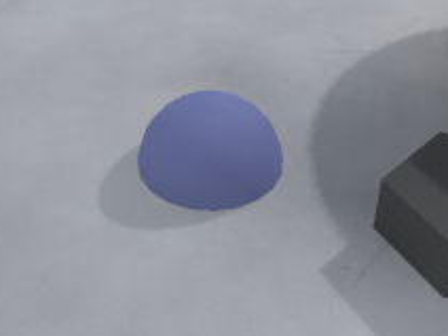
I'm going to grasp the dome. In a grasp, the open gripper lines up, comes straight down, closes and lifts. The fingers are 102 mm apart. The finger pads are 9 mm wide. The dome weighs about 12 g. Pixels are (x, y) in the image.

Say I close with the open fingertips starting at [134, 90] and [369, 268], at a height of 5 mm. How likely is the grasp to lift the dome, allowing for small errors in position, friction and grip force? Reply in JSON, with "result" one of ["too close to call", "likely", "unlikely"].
{"result": "likely"}
